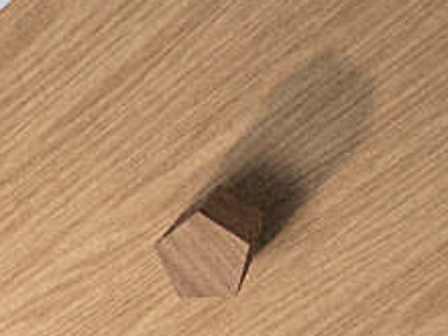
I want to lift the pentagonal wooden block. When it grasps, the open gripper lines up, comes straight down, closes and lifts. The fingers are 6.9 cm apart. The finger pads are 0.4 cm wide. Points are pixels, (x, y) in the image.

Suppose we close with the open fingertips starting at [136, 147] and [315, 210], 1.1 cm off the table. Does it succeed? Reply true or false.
false
